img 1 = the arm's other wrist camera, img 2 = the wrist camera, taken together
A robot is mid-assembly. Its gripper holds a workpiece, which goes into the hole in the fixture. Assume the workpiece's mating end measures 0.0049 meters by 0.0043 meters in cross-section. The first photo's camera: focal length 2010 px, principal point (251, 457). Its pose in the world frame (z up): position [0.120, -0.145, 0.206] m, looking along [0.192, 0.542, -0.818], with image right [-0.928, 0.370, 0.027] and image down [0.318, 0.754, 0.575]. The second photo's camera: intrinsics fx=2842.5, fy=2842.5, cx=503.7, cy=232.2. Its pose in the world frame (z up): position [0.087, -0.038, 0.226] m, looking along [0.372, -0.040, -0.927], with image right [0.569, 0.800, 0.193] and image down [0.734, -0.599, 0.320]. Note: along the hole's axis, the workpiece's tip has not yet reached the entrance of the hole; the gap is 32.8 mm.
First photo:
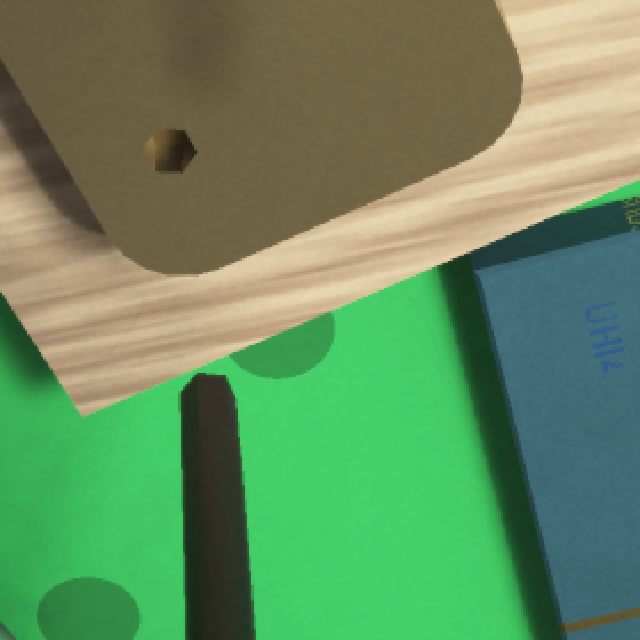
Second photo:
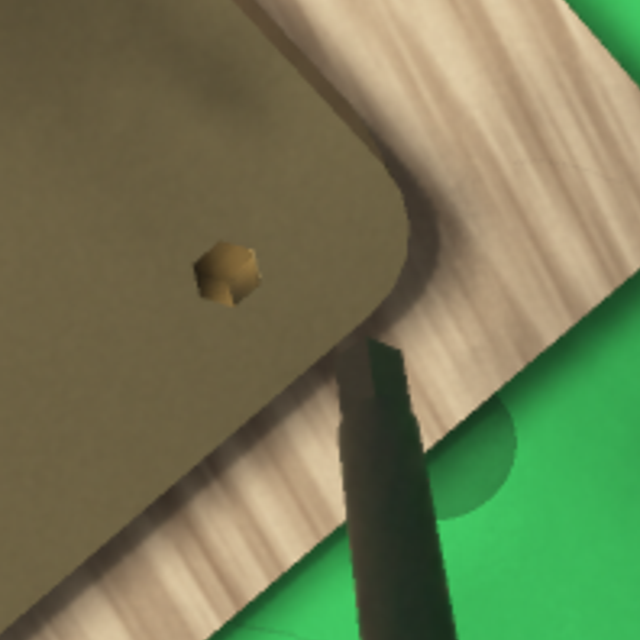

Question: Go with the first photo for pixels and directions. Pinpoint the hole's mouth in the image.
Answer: (169, 151)
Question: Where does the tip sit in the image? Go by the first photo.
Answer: (207, 394)
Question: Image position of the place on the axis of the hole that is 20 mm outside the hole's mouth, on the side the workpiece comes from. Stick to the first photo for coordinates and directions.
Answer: (168, 252)
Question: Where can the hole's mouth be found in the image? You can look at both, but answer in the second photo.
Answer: (227, 274)
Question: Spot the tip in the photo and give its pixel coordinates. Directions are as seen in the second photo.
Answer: (369, 370)
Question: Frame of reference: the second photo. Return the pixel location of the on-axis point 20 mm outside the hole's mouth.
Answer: (257, 373)
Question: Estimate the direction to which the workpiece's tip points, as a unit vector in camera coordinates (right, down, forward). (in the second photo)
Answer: [-0.10, -0.33, 0.94]
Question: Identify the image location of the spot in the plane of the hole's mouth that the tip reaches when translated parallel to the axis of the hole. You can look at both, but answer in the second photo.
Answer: (303, 207)
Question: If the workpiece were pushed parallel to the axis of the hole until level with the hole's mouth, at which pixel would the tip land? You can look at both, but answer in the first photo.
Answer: (204, 211)
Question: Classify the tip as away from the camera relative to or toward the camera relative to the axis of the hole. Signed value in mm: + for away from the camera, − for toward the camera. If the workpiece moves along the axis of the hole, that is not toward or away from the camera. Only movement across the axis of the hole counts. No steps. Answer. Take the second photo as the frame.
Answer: -3
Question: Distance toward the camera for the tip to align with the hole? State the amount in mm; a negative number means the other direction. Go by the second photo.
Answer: -3
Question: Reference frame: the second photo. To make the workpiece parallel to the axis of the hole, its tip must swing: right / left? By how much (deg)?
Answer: Left, 5°
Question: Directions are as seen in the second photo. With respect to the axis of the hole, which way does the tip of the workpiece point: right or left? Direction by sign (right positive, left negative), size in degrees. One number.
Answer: 5
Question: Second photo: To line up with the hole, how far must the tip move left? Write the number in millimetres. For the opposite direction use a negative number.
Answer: 7
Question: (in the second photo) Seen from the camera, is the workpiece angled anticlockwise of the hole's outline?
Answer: No
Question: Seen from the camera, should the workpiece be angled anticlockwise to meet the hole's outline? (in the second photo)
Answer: Yes
